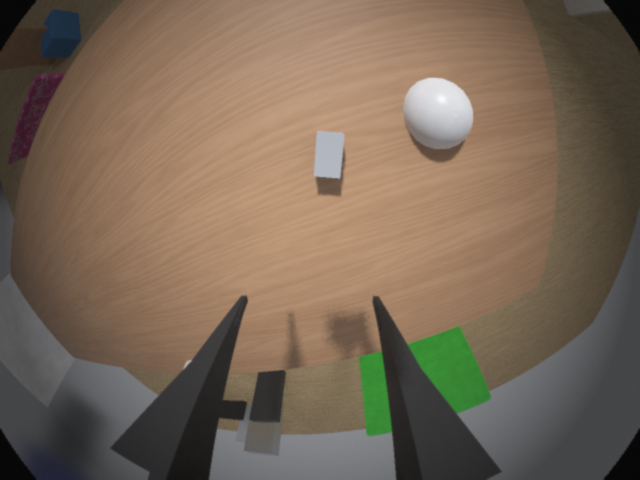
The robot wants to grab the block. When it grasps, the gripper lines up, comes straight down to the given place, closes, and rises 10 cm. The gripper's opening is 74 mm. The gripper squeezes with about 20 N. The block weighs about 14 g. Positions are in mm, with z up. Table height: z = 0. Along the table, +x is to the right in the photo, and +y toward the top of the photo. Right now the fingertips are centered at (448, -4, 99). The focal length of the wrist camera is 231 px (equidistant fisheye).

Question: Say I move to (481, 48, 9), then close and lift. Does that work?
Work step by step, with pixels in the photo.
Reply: Open fingertips: (308, 173) and (397, 174)
Their height above the table: 9 mm
Way in: clear.
The fingers overlap it by 13 mm from their tips.
They meet a corner or a slope.
That's too steep for friction to hold.
Answer: No.

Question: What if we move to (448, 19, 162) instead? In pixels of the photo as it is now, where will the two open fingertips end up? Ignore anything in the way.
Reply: (194, 367) and (410, 375)

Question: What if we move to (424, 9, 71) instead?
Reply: (222, 254) and (331, 254)

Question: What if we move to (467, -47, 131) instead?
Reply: (279, 382) and (397, 379)

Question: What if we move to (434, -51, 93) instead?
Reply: (243, 335) and (341, 338)
